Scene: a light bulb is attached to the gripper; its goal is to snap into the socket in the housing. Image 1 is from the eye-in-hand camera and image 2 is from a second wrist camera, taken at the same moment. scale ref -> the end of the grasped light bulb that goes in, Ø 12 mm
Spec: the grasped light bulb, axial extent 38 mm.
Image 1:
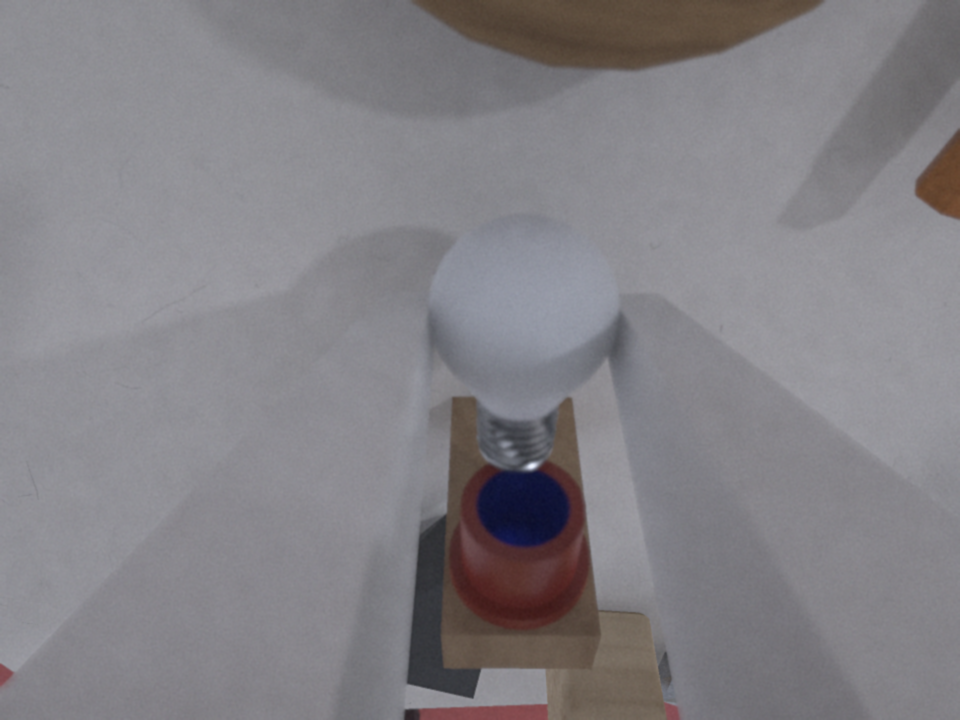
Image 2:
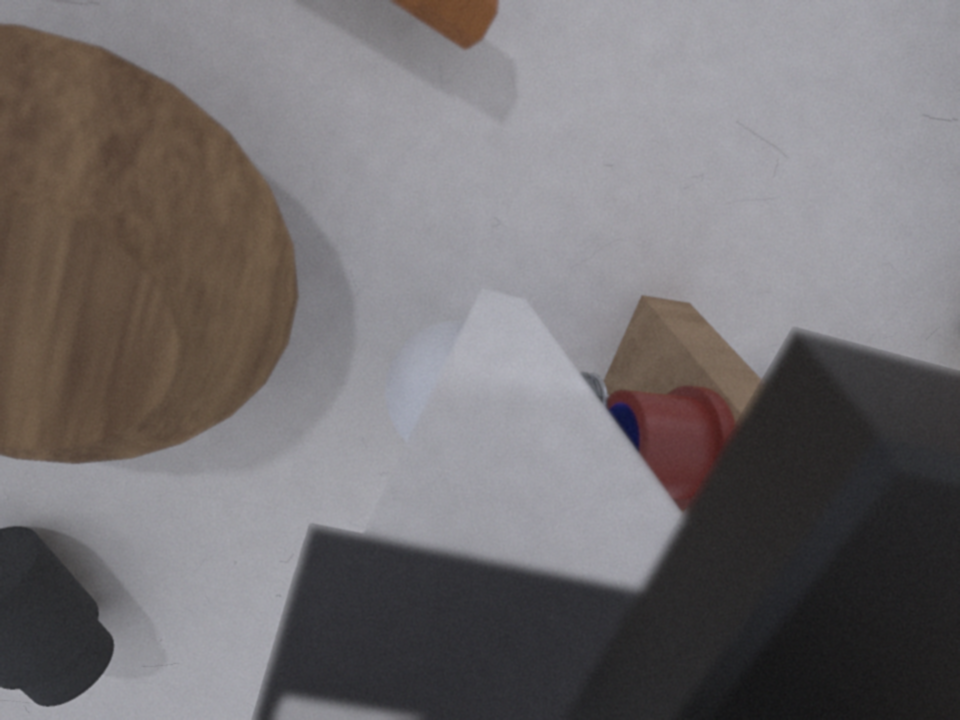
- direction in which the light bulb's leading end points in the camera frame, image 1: [0.00, 0.72, 0.70]
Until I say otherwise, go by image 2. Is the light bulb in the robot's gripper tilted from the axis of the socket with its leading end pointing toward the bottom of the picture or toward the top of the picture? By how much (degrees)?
down, 0.1°
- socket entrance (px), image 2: (618, 441)
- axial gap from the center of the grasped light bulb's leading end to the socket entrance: 0.2 mm
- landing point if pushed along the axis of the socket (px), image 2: (593, 405)
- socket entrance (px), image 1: (523, 505)
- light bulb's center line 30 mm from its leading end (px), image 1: (524, 288)
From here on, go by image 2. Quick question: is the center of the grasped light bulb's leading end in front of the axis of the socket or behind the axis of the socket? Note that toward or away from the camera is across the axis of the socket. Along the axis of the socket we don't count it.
behind
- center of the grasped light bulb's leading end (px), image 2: (592, 405)
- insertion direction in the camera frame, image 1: [0.00, 0.71, 0.70]
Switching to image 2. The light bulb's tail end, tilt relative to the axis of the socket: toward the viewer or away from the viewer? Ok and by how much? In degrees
away, 0.3°
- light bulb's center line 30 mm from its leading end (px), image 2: (436, 389)
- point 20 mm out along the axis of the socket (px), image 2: (509, 433)
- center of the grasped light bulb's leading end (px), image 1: (515, 442)
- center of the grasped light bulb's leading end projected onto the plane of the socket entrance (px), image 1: (515, 443)
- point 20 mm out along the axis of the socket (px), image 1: (531, 412)
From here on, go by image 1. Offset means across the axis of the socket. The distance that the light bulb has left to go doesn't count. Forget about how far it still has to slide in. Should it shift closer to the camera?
Yes
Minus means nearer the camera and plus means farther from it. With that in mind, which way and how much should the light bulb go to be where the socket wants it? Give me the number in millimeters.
-11.2 mm
